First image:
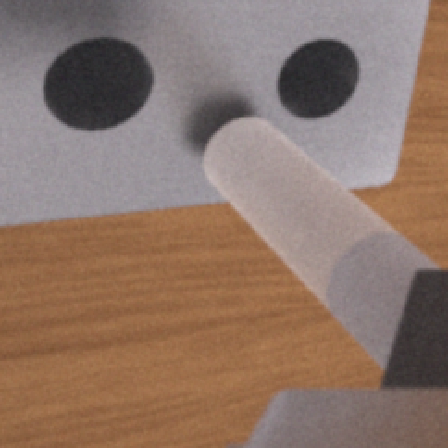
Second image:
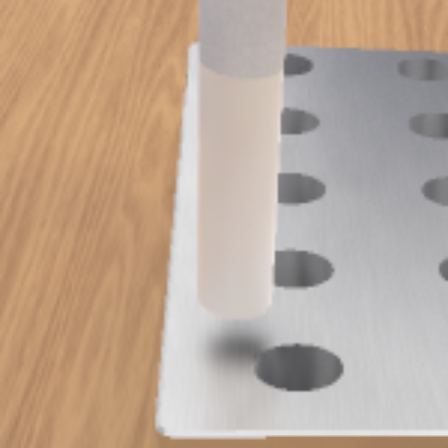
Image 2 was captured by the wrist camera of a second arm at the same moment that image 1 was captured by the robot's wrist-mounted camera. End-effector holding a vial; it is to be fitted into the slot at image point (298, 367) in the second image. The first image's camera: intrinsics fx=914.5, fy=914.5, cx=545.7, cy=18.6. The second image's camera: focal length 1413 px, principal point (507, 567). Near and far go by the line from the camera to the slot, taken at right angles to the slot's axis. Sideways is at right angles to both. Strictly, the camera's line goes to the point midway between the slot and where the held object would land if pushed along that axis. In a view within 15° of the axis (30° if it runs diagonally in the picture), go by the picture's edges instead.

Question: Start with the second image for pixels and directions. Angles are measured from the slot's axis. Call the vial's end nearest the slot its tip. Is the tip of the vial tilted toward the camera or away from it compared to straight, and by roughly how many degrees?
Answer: Away from the camera, 3.0°
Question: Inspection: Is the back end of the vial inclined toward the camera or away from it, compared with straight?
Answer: The back end is inclined 3.0° toward the camera.
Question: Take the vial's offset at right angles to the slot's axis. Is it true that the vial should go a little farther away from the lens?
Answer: No
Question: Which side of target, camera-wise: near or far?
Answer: Far.
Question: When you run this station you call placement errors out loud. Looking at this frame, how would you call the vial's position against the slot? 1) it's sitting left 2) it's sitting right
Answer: 1
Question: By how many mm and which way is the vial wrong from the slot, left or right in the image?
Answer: 10 mm left
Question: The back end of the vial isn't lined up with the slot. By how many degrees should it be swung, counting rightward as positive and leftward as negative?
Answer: -3.3°
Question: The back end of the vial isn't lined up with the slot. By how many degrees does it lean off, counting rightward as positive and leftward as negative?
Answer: +3.3°
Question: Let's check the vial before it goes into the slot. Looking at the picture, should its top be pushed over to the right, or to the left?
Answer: Left
